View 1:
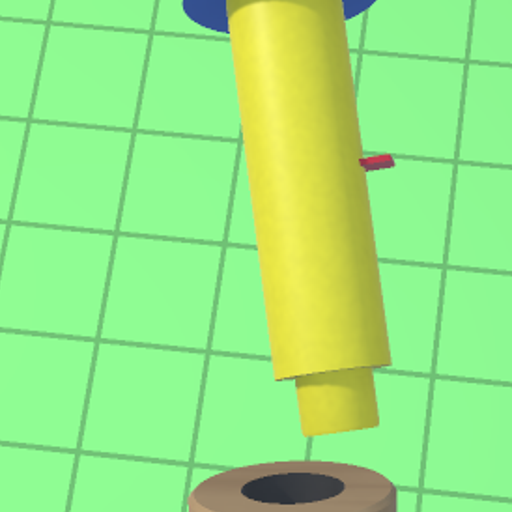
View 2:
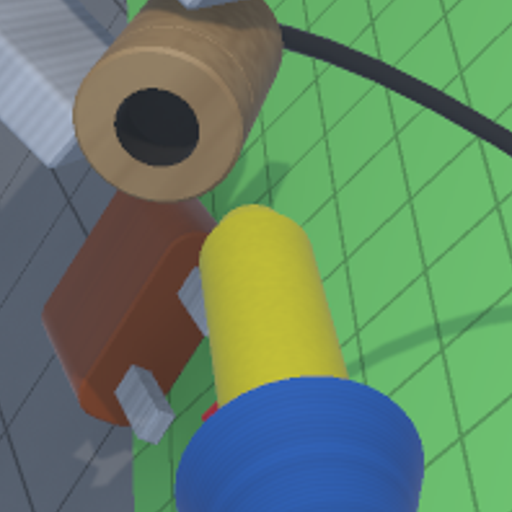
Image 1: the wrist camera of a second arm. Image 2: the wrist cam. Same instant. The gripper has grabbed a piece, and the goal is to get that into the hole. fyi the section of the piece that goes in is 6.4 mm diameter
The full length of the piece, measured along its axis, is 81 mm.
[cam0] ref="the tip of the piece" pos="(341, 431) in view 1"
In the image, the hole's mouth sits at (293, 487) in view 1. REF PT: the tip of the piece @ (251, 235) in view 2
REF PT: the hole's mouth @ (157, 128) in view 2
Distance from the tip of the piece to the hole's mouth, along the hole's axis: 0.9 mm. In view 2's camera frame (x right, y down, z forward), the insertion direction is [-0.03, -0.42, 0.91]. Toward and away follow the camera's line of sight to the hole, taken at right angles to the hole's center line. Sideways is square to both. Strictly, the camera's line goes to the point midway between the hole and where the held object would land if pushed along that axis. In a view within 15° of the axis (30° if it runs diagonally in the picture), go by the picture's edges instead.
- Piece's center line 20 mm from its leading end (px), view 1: (309, 191)
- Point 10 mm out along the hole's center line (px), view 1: (289, 347)
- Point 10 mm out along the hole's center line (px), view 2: (128, 173)
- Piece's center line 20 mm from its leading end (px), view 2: (276, 353)
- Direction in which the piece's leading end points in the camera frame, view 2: [-0.28, -0.45, 0.85]
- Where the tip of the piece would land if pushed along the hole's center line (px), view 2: (253, 230)
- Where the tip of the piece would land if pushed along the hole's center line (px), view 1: (341, 442)

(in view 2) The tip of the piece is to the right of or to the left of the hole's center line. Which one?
Right

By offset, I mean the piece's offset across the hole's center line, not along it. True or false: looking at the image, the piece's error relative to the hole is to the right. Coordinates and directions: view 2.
True

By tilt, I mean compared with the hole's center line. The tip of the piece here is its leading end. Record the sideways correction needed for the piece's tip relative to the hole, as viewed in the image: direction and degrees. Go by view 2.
Right, 14°

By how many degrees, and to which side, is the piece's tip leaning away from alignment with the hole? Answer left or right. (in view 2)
14 degrees, left

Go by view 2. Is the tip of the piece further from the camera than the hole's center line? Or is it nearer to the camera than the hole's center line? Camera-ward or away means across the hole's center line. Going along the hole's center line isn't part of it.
Further

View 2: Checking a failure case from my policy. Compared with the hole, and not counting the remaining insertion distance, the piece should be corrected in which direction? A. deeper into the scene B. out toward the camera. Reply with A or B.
B
